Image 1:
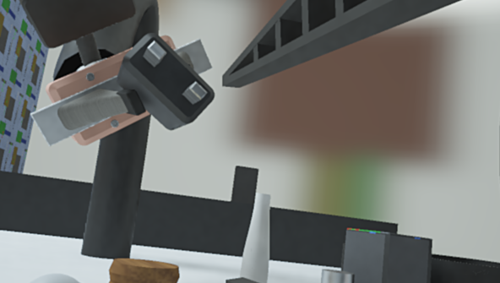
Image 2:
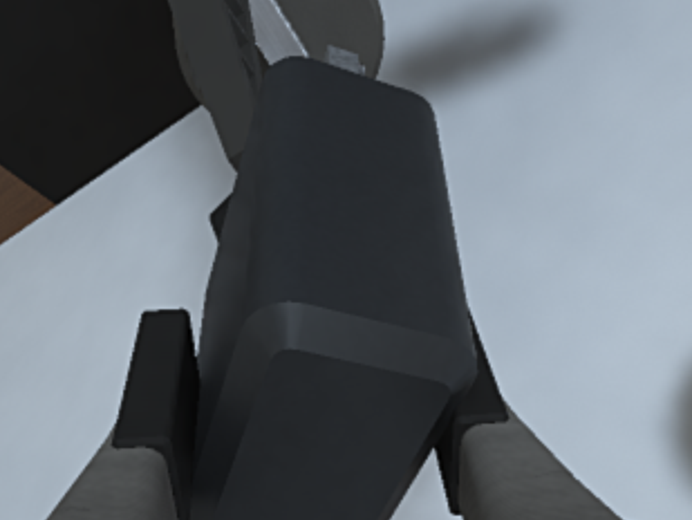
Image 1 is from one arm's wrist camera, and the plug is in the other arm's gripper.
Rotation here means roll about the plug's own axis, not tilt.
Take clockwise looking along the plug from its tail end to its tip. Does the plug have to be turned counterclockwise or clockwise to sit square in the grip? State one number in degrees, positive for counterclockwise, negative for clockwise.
19
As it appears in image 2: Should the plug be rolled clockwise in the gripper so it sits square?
no
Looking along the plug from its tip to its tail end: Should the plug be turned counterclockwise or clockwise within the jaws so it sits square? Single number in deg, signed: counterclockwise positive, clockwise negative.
-19
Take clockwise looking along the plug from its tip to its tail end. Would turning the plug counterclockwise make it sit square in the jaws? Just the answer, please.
no
